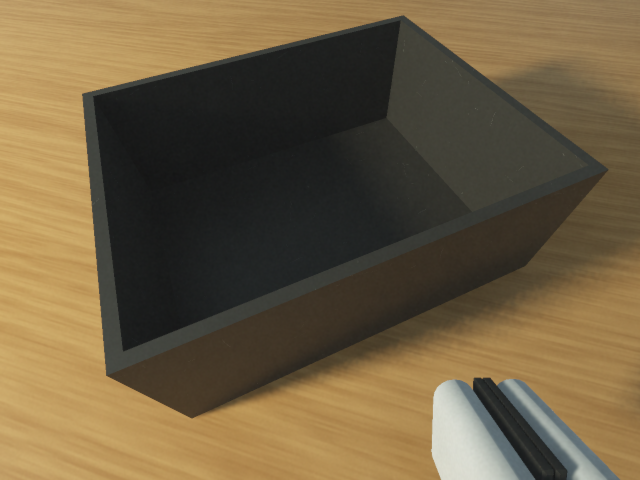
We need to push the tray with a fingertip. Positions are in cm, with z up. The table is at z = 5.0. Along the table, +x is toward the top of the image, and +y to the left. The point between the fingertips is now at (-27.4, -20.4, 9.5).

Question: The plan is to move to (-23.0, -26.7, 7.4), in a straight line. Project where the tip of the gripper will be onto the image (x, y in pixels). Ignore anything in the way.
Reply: (607, 288)

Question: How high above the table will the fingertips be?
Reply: 2.4 cm

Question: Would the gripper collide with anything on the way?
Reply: No

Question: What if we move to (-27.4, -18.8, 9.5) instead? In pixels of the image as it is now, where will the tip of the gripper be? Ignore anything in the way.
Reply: (406, 421)

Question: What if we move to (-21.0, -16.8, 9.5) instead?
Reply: (322, 213)

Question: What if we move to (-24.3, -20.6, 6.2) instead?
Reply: (430, 339)

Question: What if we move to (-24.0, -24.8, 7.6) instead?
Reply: (564, 314)

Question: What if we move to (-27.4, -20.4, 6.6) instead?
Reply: (446, 436)
